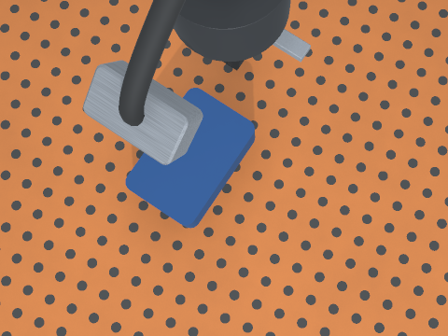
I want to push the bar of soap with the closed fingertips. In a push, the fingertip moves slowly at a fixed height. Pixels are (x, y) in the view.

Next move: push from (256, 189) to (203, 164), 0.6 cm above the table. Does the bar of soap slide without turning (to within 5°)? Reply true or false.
true
